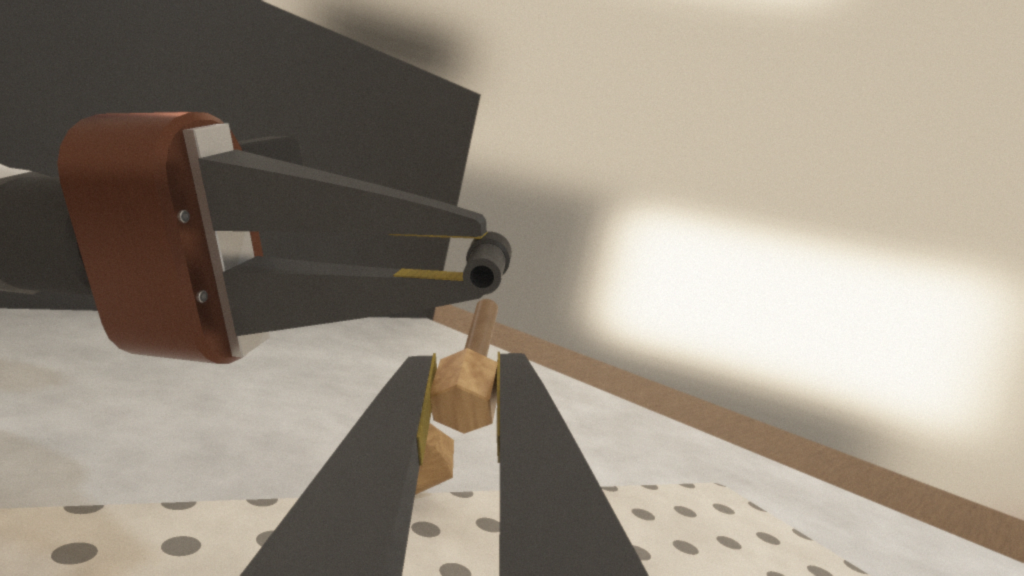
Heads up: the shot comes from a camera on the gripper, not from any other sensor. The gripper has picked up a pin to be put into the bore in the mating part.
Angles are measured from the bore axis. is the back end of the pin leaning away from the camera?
yes

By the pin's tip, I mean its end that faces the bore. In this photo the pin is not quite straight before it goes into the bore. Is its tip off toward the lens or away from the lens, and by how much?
Toward the lens, 15.6°

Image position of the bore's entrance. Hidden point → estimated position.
(481, 276)

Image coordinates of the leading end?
(487, 306)

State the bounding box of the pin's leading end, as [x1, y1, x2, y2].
[478, 299, 496, 313]

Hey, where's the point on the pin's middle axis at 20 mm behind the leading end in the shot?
(476, 349)

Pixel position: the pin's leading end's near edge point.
(489, 299)

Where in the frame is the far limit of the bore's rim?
(478, 287)

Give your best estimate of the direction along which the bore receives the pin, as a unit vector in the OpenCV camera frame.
[0.07, -0.35, 0.94]

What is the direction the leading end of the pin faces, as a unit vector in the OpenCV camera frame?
[0.13, -0.58, 0.81]

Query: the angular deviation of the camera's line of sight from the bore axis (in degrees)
21.3

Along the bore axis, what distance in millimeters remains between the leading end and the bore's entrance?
24 mm

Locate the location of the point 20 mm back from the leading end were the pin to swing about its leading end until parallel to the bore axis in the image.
(479, 334)

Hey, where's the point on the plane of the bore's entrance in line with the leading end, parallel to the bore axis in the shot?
(495, 279)
